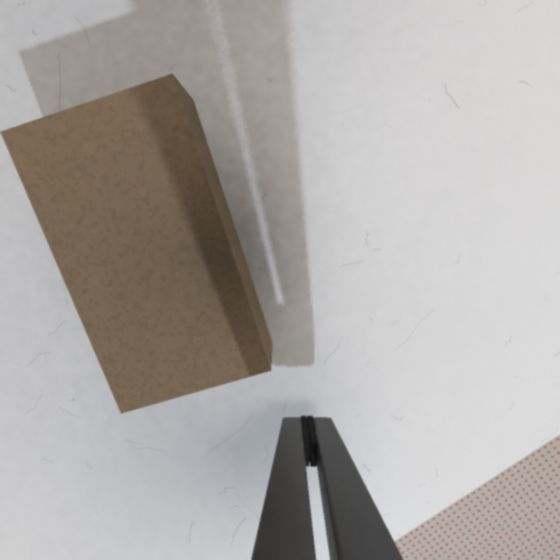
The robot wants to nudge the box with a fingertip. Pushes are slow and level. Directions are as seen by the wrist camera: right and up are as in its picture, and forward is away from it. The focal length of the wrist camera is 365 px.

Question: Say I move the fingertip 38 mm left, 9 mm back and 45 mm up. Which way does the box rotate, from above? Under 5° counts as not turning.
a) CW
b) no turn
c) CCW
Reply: b

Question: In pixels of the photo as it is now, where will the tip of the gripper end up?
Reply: [191, 298]

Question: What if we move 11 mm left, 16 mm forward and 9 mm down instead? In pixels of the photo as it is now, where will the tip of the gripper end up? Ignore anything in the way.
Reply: [275, 434]

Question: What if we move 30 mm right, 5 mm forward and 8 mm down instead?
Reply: [387, 441]

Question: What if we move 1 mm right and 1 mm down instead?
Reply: [308, 427]
